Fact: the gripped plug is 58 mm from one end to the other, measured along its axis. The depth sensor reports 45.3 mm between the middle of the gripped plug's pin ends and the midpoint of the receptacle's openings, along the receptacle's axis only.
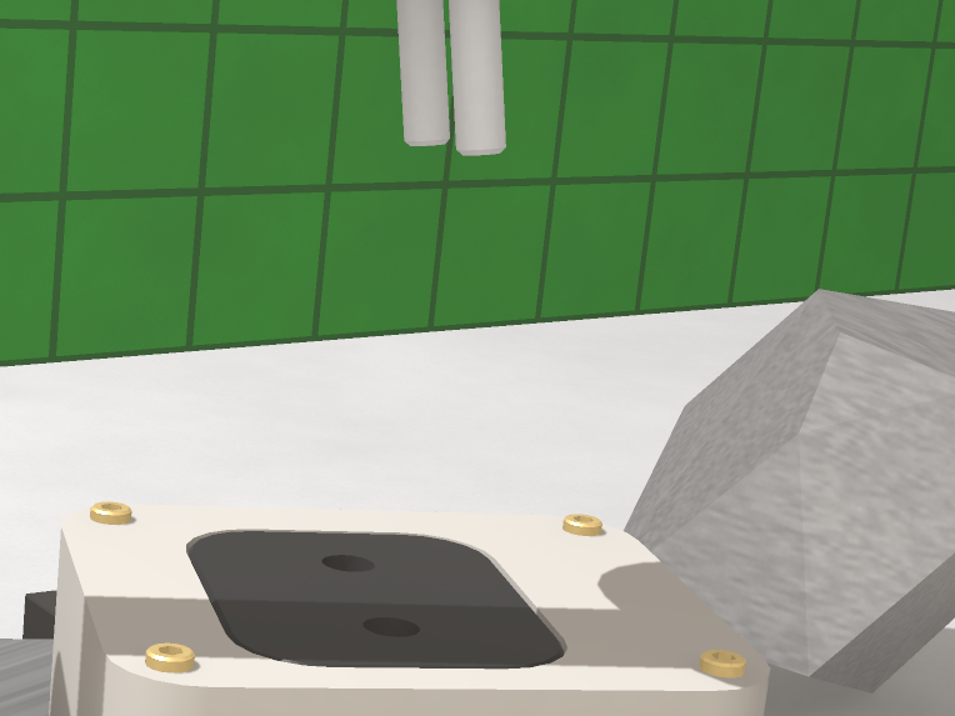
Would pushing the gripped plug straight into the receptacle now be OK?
Not yet. Tilt the gripped plug's top 8.9 degrees right and 4.2 degrees closer to the camera, pivoting on its tip. Move the gripped plug 3.6 mm left and 6.2 mm farther from the camera. Then push it straight in.
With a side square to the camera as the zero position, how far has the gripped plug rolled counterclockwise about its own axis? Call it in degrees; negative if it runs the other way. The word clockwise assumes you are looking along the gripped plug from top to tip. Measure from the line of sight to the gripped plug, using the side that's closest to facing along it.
+14.8
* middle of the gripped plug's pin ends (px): (453, 149)
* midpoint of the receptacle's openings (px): (369, 593)
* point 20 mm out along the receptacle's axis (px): (388, 397)
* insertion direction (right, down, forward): [-0.10, 0.96, 0.25]
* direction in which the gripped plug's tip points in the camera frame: [0.06, 0.98, 0.18]
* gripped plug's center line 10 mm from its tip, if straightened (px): (464, 39)
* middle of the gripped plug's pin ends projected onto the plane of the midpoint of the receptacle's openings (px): (404, 618)
